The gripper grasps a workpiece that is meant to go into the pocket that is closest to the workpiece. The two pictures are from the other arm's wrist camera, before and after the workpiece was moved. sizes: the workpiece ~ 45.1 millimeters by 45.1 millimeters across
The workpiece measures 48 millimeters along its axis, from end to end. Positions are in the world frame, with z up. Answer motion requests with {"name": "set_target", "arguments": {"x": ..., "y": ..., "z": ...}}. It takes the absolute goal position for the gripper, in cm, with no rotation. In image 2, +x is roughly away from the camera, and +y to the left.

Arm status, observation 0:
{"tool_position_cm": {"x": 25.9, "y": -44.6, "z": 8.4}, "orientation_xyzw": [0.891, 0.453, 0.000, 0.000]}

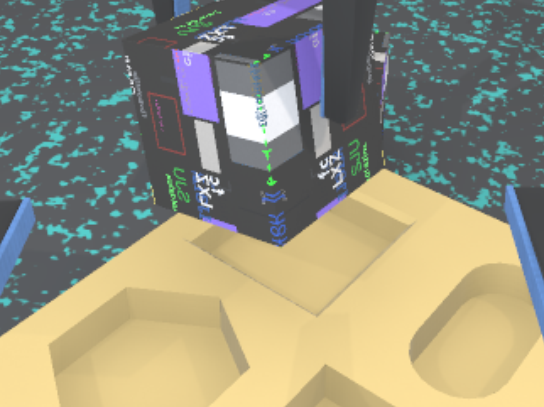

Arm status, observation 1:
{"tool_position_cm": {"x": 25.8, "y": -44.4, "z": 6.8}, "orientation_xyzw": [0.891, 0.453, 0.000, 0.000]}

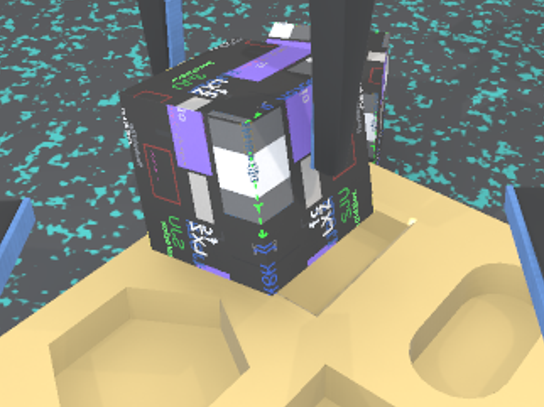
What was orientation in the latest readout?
[0.891, 0.453, 0.000, 0.000]
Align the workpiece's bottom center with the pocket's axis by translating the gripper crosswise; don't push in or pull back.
{"name": "set_target", "arguments": {"x": 26.9, "y": -45.4, "z": 6.8}}
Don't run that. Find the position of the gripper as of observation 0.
{"x": 25.9, "y": -44.6, "z": 8.4}
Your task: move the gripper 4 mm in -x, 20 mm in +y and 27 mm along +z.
{"name": "set_target", "arguments": {"x": 25.4, "y": -42.4, "z": 9.5}}
